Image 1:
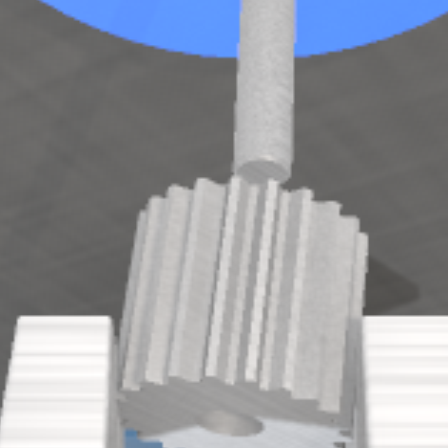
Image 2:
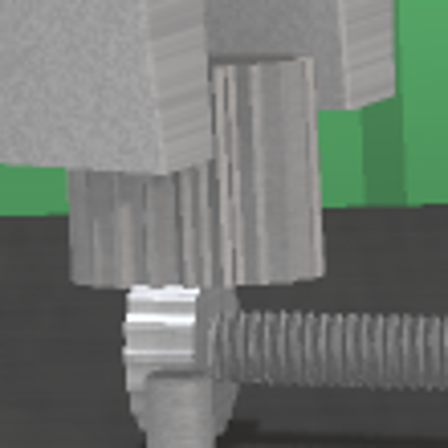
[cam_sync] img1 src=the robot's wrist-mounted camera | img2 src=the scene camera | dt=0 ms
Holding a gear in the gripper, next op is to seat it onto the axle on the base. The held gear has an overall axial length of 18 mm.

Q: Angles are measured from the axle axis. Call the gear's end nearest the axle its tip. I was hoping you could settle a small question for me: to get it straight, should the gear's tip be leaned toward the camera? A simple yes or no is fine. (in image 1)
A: No

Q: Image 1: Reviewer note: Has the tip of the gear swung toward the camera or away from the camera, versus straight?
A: The tip has swung 3° toward the camera.

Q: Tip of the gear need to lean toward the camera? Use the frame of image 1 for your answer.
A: No

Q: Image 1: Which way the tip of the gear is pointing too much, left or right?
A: It points too much to the right.

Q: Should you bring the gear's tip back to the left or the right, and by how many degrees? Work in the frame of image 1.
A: The left, 4°

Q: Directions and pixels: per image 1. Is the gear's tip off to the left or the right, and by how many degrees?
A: The right, 4°

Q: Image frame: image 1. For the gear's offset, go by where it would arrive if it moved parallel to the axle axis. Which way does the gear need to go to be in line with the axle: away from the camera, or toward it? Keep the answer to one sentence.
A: It needs to go away from the camera.

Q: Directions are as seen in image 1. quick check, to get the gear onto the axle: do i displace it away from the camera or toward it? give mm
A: away from the camera, 2 mm

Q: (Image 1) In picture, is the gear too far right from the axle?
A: No

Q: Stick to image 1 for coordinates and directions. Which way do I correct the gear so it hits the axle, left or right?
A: right
